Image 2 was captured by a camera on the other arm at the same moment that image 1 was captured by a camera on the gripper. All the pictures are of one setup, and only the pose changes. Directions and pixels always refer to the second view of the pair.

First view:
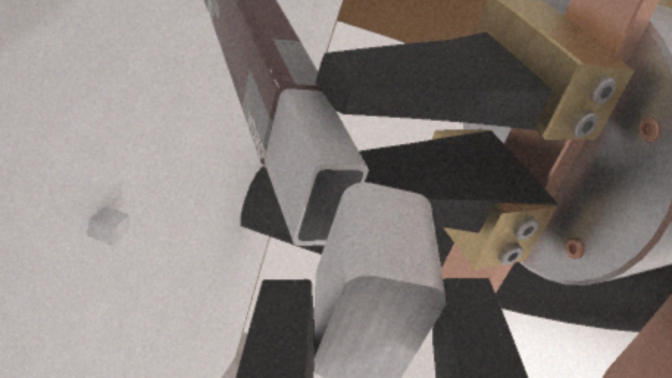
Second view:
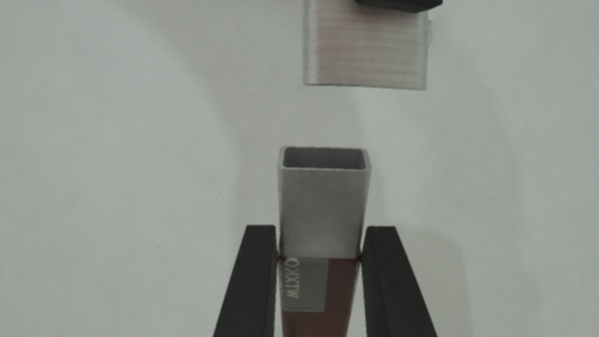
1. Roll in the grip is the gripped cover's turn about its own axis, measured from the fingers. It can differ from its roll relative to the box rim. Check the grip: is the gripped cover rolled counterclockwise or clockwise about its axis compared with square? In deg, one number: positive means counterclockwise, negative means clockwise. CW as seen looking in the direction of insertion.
-15
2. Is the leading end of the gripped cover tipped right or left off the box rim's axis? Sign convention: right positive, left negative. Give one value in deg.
3
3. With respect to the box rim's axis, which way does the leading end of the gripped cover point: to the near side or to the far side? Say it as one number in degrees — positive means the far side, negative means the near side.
-18
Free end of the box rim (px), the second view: (324, 157)
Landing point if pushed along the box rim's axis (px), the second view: (355, 158)

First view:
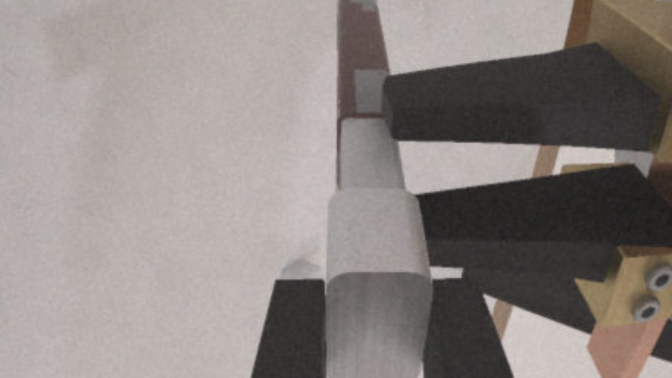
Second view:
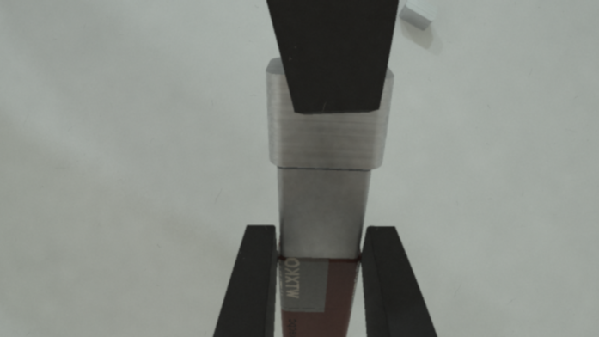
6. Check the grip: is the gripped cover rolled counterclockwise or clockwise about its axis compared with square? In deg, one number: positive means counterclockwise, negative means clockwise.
-1
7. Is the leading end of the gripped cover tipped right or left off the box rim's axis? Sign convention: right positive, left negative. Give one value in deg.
0
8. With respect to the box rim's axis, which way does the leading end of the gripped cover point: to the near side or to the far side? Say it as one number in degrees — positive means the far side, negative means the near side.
0
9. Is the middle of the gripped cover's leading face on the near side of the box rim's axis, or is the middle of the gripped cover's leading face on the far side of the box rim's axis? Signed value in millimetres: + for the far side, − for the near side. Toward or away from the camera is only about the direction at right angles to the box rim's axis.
0
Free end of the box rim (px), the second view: (324, 157)
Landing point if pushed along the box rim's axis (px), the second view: (325, 157)

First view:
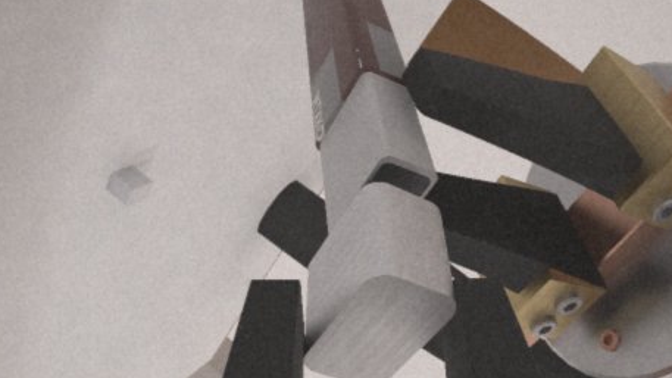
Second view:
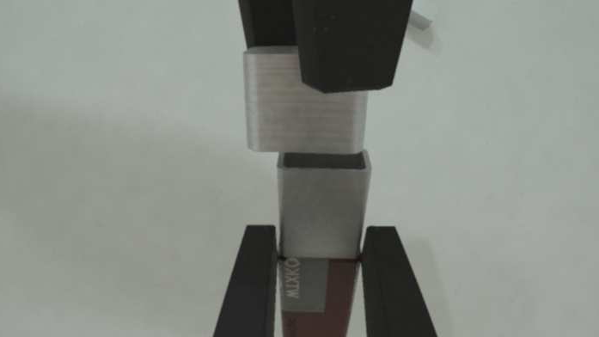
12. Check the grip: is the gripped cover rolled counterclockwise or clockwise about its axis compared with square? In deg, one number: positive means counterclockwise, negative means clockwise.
-28
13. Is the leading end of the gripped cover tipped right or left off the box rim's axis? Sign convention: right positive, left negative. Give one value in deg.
0
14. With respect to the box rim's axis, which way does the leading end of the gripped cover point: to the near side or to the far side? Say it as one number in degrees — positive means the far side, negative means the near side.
-6
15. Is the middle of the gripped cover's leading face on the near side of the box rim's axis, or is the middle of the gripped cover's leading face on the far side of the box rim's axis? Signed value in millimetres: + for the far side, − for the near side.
0
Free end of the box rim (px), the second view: (324, 157)
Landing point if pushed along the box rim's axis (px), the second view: (305, 157)

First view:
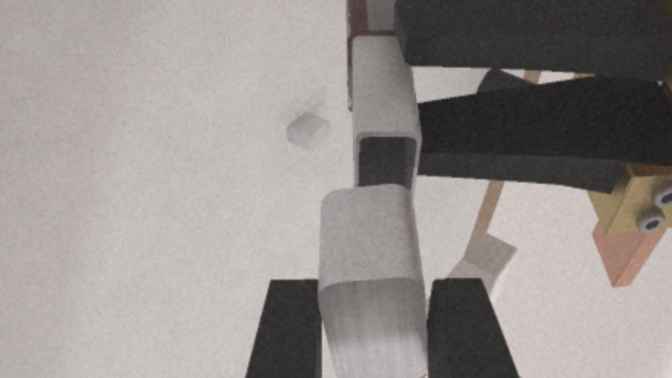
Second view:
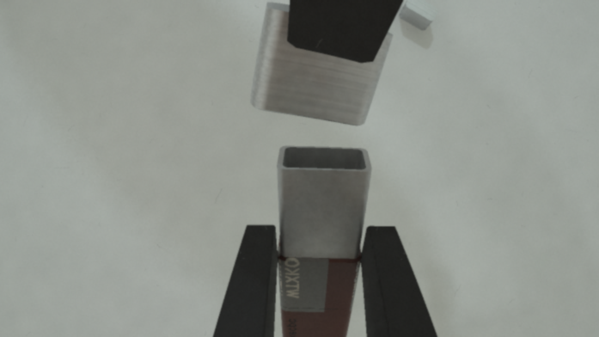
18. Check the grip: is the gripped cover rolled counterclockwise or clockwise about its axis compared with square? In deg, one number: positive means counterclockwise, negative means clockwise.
7
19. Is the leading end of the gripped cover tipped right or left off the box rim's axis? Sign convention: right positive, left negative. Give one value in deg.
-12
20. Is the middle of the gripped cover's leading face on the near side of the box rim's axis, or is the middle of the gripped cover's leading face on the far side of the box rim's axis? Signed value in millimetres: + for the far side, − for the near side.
2
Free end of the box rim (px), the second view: (324, 157)
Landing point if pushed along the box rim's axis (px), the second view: (306, 151)
